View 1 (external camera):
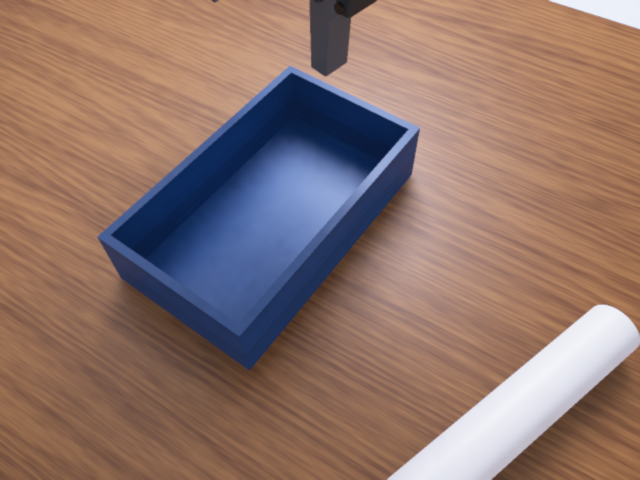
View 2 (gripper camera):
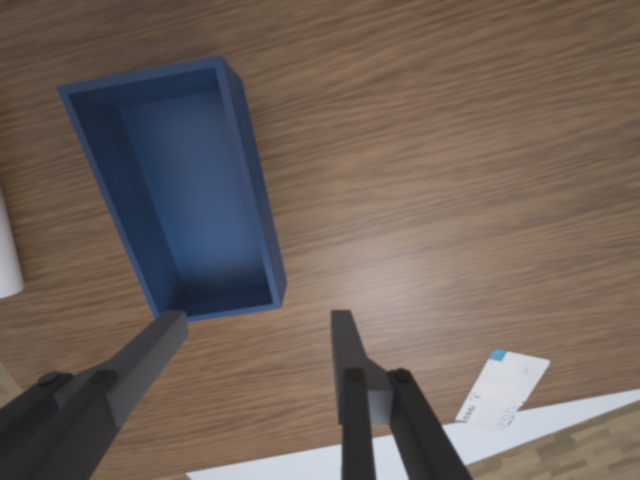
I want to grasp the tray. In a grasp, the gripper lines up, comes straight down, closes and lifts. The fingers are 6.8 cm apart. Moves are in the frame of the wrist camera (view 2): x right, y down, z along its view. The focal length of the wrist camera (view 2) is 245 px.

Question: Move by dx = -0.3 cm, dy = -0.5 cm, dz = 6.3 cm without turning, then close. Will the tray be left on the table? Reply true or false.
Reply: true

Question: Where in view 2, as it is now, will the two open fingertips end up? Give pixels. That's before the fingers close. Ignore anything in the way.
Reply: (229, 287) and (322, 286)

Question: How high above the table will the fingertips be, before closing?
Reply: 0.8 cm

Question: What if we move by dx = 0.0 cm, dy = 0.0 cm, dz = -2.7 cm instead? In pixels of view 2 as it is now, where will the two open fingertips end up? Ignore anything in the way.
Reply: (147, 347) and (333, 346)

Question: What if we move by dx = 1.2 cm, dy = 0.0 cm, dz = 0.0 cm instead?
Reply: (213, 323) and (356, 322)

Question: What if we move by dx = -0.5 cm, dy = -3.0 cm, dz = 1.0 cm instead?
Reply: (188, 258) and (320, 258)
